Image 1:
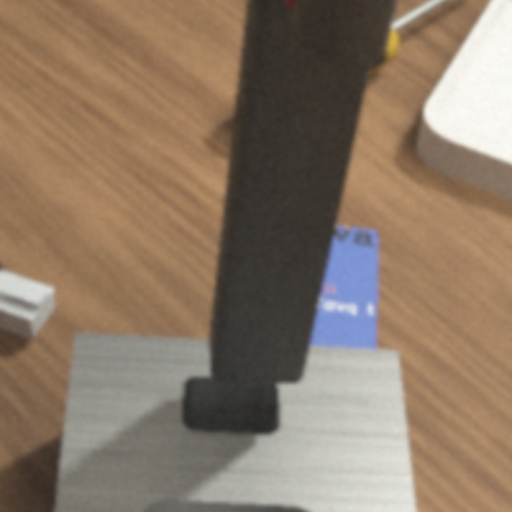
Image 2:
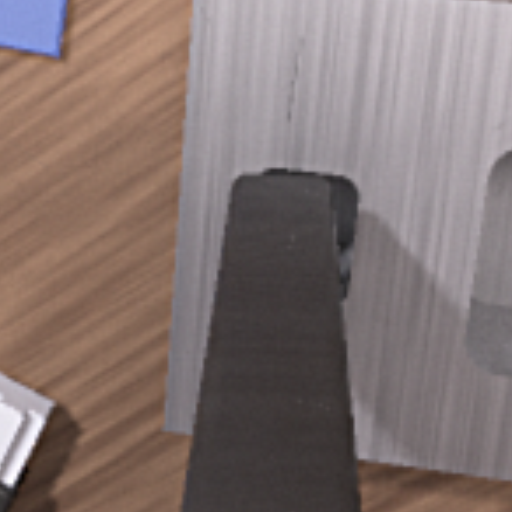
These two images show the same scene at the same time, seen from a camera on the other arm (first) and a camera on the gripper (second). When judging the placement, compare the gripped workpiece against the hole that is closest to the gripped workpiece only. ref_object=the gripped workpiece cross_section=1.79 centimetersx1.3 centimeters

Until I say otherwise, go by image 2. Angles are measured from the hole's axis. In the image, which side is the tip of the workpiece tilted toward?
Left
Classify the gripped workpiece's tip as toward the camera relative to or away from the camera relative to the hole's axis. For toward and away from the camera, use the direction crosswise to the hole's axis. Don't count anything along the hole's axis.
Toward
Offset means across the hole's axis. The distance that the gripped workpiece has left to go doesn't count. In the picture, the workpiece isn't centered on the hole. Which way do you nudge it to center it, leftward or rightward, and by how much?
Rightward, 2.7 mm
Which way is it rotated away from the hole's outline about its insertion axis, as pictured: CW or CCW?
CCW
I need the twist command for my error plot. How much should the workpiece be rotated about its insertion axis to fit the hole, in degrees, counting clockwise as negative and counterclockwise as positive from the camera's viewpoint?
-3°
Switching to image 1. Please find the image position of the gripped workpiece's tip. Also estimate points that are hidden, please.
[255, 359]
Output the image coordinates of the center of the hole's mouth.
[231, 404]
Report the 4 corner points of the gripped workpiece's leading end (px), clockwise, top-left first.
[213, 336], [293, 337], [298, 382], [215, 381]
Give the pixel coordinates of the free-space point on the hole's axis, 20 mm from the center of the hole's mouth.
[239, 335]
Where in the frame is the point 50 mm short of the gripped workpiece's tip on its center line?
[285, 175]
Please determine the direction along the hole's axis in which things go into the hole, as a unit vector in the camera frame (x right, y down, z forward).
[-0.07, 0.62, 0.78]
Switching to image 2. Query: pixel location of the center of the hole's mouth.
[301, 238]
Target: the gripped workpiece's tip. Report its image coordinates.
[280, 238]
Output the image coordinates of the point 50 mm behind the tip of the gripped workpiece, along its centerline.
[274, 411]
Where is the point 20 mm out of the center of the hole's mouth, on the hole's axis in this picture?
[286, 290]
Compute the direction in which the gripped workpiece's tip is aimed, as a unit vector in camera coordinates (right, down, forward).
[0.08, -0.29, 0.95]
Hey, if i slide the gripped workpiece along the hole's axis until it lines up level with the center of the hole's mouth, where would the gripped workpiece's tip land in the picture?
[289, 211]
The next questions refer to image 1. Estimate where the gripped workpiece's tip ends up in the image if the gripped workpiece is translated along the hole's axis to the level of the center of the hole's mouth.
[249, 398]
